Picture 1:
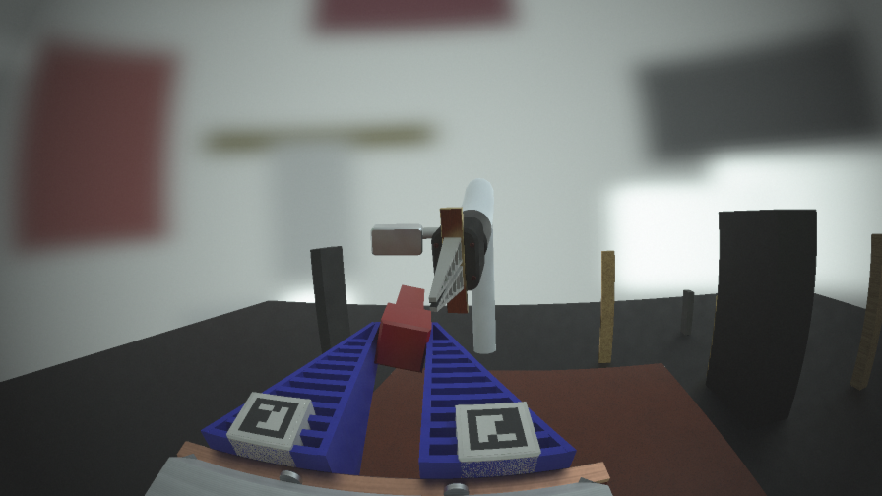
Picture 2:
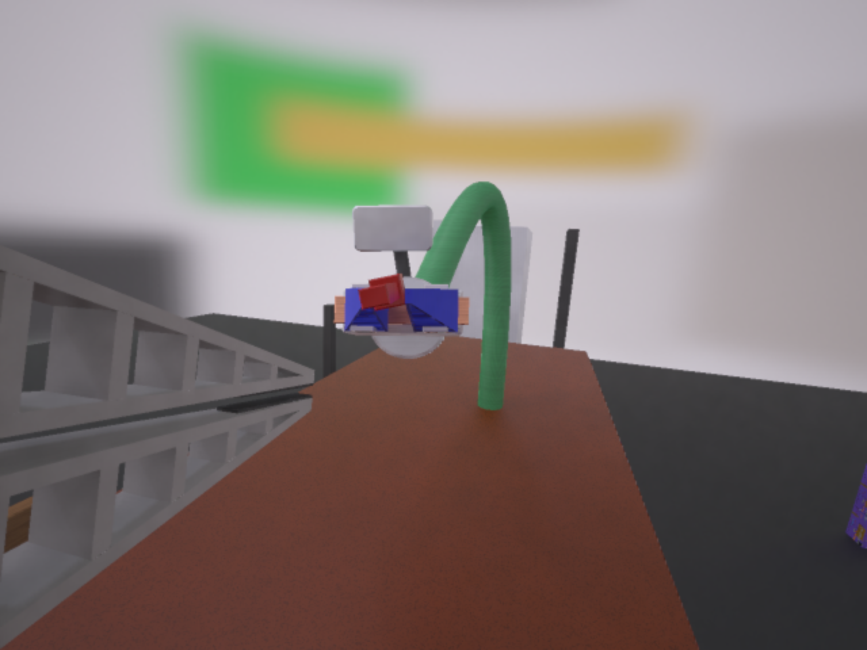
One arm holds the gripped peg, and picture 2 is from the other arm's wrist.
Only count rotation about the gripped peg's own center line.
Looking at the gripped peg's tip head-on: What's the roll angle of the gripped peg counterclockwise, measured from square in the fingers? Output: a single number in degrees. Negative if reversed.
12
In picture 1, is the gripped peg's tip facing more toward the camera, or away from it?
away
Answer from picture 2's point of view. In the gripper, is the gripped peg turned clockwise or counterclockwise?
counterclockwise
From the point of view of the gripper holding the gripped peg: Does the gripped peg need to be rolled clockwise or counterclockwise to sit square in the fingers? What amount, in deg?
counterclockwise, 12°
